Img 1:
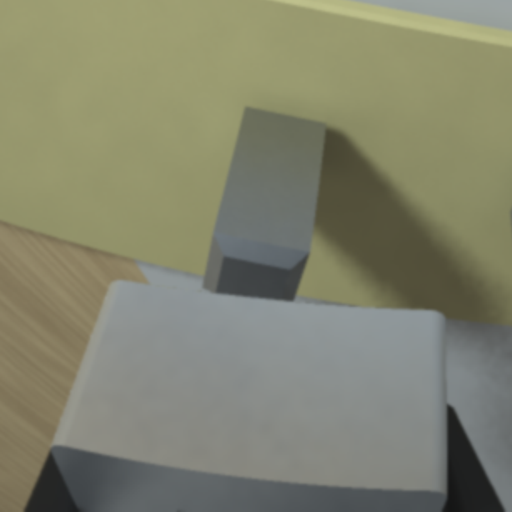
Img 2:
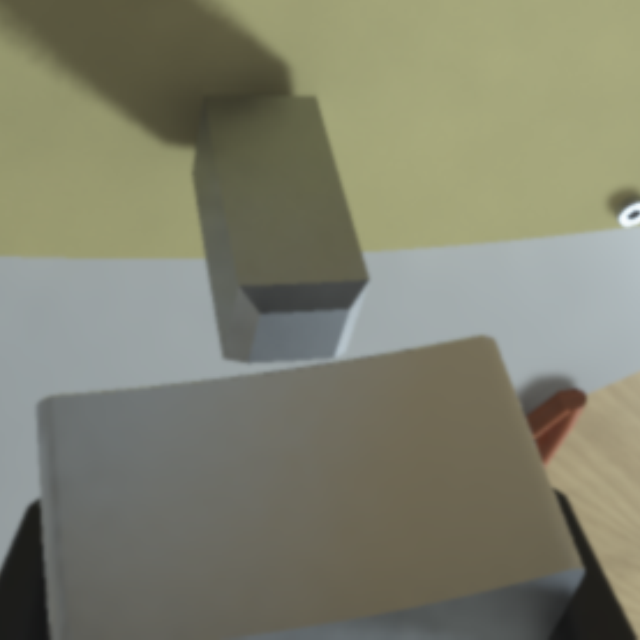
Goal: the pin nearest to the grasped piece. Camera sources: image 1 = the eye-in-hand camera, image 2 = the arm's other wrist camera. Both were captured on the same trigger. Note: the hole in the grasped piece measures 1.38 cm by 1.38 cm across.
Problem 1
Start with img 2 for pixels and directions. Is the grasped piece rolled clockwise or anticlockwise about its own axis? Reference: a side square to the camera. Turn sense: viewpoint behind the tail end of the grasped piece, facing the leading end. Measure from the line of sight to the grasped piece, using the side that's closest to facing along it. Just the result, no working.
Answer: clockwise
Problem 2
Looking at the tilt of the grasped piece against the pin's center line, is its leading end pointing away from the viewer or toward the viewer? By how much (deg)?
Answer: 0°
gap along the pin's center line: 15.1 mm
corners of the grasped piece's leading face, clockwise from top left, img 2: (31, 394), (497, 329), (454, 515), (97, 568)
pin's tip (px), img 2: (298, 337)
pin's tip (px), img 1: (251, 282)
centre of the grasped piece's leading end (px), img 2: (274, 472)
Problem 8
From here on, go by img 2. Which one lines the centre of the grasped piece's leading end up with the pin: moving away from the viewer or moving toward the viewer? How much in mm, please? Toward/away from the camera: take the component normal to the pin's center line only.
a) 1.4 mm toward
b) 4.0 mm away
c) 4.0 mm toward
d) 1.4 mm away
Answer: d
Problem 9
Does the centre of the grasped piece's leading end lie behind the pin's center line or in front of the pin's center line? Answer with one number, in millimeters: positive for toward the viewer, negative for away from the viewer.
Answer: 1.4
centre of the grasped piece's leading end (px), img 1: (274, 383)
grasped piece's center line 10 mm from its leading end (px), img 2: (295, 570)
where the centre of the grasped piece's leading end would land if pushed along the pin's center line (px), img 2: (247, 338)
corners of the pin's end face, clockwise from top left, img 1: (223, 255), (290, 269), (278, 306), (215, 293)
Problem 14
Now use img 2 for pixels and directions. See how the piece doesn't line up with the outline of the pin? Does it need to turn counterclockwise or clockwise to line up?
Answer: clockwise
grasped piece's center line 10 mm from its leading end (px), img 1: (262, 453)
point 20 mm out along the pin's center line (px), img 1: (226, 407)
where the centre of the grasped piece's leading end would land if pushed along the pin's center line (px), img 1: (289, 290)
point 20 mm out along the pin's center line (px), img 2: (341, 514)
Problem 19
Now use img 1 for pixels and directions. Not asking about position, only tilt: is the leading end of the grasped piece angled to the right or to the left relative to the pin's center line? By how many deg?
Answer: 0°
